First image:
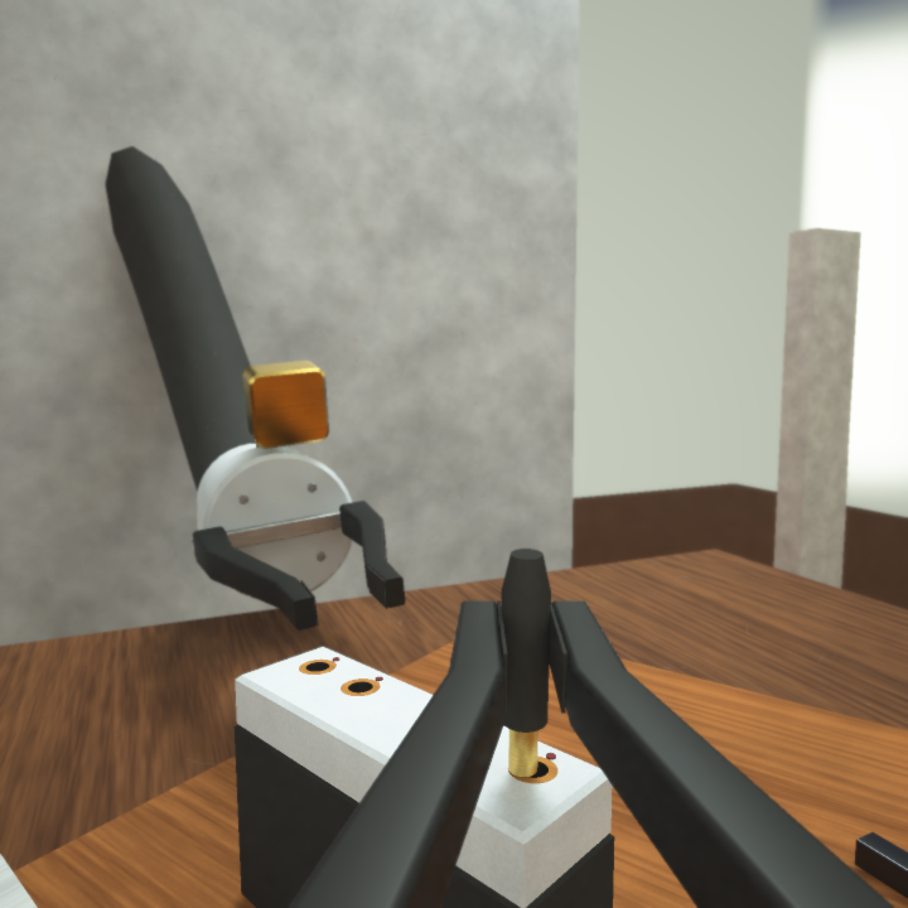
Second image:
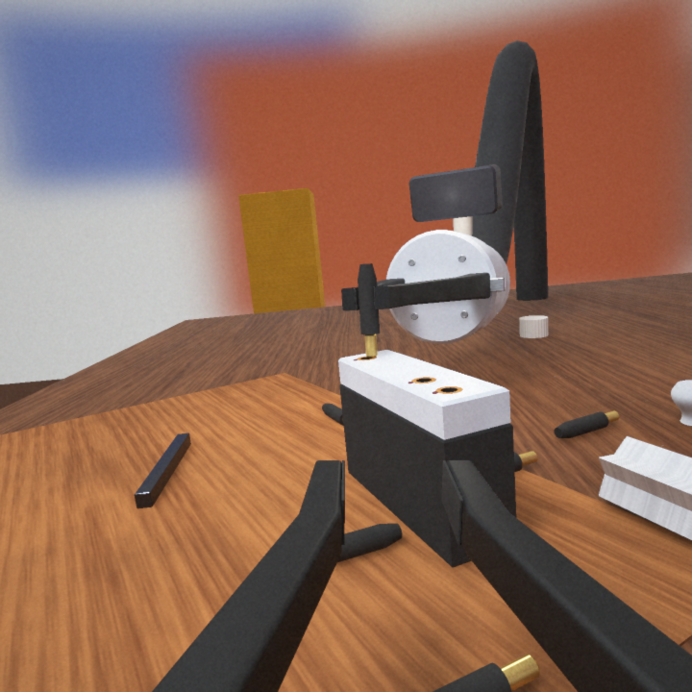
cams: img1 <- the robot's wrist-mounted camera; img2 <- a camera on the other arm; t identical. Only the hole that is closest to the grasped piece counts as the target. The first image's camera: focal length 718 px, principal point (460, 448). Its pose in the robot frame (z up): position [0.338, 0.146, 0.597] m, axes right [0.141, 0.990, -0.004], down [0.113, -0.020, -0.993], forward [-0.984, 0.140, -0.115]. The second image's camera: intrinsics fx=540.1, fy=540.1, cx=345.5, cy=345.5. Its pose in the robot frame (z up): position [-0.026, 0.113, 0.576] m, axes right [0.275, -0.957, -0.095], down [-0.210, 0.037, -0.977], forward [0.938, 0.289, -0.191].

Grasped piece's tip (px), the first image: (522, 771)
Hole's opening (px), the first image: (532, 769)
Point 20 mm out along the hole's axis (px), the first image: (533, 668)
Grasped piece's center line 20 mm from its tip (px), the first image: (524, 674)
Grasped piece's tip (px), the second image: (371, 356)
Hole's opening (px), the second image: (366, 358)
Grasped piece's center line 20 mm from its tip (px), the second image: (369, 314)
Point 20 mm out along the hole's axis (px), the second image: (363, 316)
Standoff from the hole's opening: 0.03 cm
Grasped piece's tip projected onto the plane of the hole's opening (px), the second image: (371, 357)
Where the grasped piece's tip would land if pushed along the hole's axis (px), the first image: (522, 773)
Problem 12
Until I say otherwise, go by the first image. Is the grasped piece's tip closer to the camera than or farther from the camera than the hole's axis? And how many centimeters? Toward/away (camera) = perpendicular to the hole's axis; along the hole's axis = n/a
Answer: 0.15 cm closer
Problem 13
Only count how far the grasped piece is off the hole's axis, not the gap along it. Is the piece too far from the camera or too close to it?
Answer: Too close to the camera, by 1.5 mm.
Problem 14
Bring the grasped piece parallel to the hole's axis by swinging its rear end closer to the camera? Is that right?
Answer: No
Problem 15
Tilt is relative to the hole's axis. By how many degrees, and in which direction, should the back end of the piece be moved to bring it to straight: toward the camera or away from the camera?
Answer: 4.6°, away from the camera
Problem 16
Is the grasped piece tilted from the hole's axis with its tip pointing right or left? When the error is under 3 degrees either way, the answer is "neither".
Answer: neither
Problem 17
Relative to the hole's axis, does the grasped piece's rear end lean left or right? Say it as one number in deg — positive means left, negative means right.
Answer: -0.7
